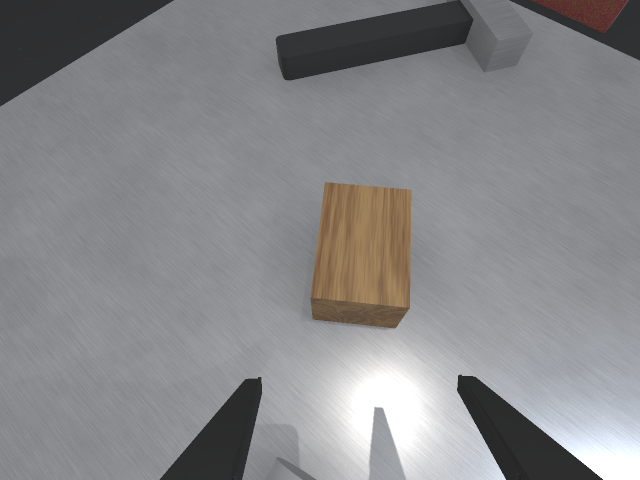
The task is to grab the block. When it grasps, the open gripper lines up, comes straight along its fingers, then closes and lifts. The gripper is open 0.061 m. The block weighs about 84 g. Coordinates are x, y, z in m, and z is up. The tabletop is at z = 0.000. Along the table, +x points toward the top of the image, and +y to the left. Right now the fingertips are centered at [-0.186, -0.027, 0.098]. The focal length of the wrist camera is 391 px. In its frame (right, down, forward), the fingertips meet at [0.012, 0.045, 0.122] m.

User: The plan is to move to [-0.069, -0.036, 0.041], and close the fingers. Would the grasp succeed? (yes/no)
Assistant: no
